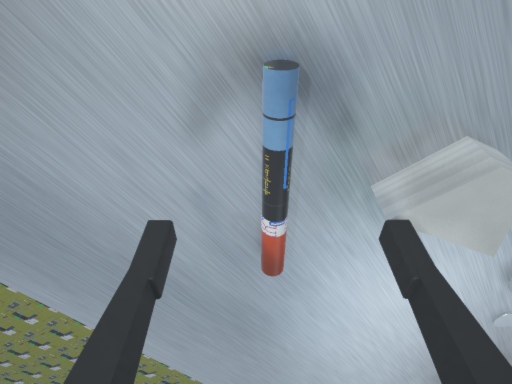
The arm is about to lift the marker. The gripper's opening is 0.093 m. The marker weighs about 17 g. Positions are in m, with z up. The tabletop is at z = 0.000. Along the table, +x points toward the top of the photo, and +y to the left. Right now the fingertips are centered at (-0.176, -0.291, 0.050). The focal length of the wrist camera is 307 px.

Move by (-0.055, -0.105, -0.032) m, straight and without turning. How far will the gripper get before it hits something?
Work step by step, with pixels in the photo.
Path of the gripper's tip: (278, 230) to (433, 255)
Height above the table: 0.050 m to 0.018 m
After 0.078 m, a finger hits the trapezoidal block at (474, 241).
Answer: About 0.078 m

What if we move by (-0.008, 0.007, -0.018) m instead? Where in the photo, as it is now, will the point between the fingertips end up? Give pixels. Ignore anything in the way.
(262, 215)

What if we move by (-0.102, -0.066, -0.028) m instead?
(360, 301)

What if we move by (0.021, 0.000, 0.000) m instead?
(280, 194)
